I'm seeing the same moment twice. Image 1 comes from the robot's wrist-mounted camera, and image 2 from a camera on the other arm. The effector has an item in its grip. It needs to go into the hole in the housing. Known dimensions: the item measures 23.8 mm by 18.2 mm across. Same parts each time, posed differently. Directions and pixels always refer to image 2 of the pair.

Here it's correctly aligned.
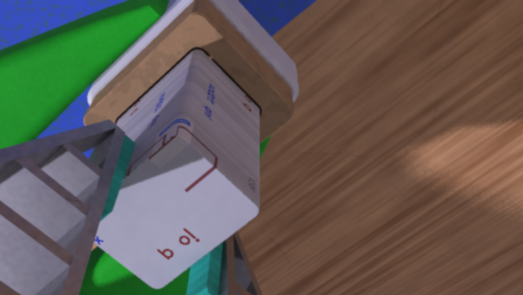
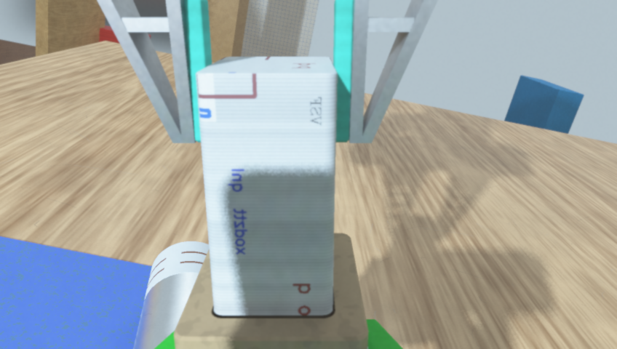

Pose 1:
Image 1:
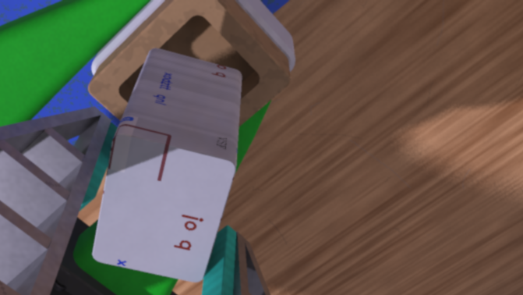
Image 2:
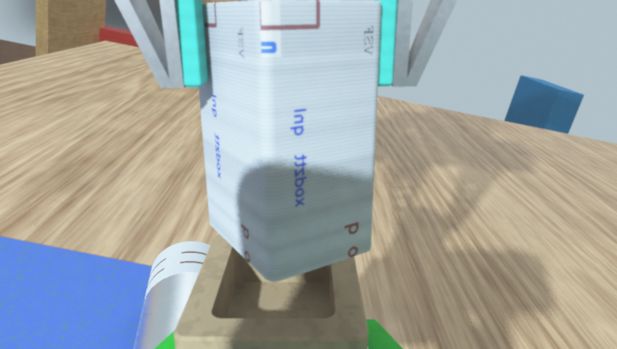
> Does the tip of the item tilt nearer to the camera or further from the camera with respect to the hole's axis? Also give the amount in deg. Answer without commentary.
0 deg
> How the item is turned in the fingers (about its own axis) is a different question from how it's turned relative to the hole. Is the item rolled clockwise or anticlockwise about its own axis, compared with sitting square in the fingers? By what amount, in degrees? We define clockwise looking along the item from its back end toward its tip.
32 deg anticlockwise
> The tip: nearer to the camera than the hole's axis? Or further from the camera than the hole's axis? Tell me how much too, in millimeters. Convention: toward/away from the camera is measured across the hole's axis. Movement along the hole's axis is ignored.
2 mm nearer
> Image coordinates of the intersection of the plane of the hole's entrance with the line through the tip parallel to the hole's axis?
x=286, y=281

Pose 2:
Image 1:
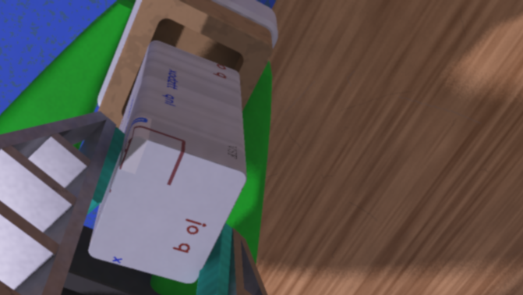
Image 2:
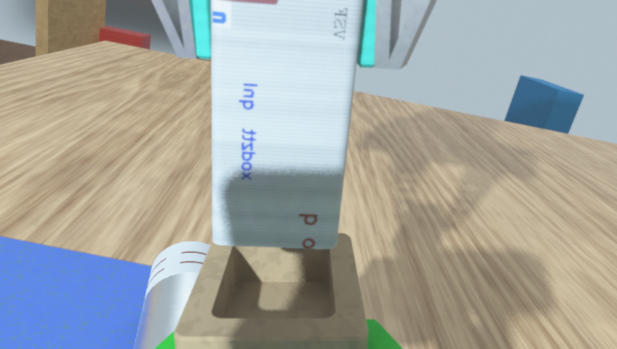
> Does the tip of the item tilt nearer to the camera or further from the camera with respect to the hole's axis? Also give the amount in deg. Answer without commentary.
3 deg further
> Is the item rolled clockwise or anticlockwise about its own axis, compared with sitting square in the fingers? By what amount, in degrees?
24 deg anticlockwise
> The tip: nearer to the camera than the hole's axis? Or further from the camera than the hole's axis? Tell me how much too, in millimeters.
0 mm
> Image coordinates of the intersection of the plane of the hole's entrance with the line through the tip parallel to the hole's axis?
x=277, y=274

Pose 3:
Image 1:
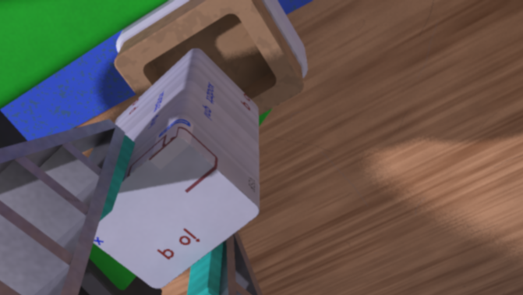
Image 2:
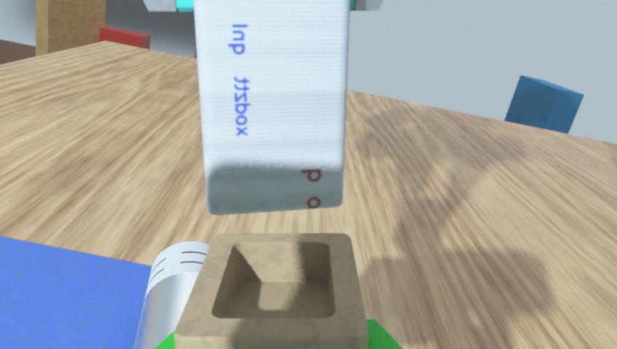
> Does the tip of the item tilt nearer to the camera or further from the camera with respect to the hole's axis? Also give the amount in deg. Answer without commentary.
0 deg
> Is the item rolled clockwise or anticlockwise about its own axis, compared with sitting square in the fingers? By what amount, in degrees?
0 deg
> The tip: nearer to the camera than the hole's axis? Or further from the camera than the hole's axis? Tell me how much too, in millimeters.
4 mm nearer
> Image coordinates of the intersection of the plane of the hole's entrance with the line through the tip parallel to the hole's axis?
x=271, y=286

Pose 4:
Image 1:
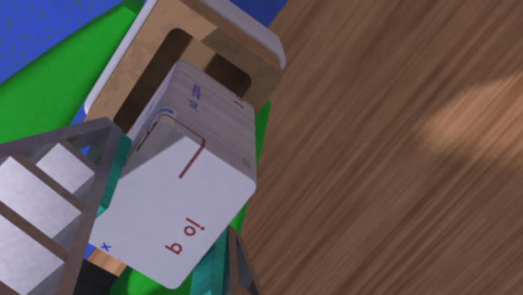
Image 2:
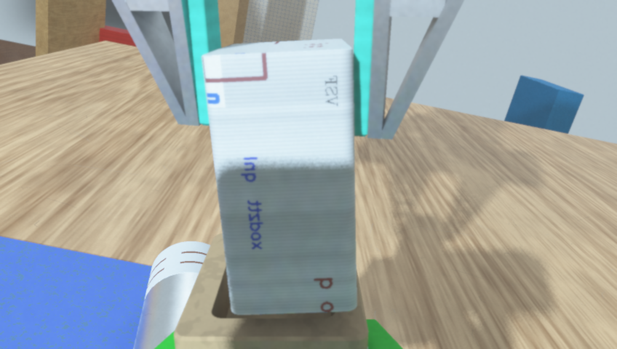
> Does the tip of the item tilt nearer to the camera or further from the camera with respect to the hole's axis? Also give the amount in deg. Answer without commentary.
0 deg
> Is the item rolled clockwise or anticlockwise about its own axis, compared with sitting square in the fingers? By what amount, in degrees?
11 deg anticlockwise
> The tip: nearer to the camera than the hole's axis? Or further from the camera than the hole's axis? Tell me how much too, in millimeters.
4 mm nearer
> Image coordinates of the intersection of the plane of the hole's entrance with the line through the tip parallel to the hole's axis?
x=296, y=286
